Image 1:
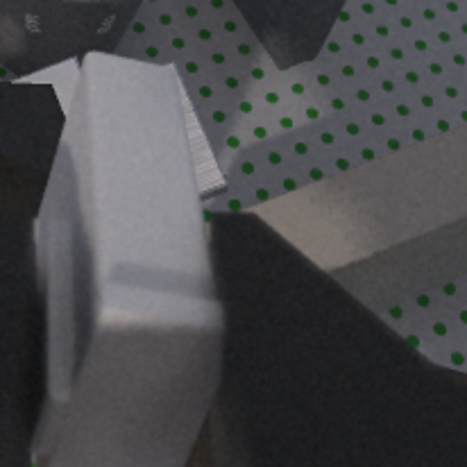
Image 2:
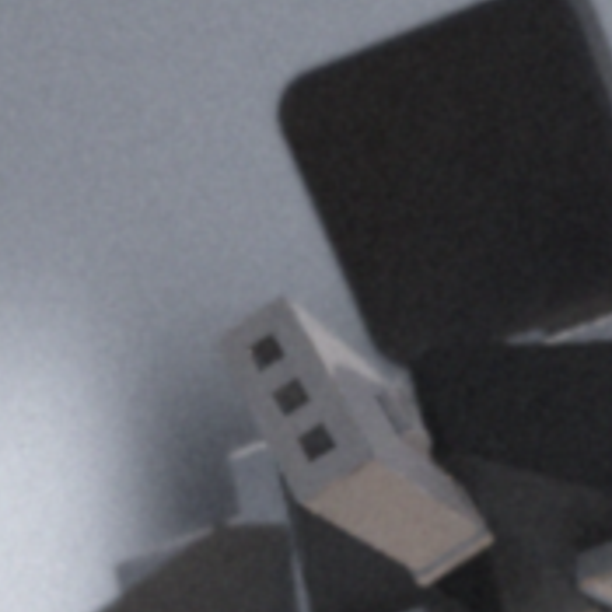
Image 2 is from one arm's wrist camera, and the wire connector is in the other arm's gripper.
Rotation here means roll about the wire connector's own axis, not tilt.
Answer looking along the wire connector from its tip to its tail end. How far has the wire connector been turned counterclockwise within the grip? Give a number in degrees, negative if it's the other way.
15
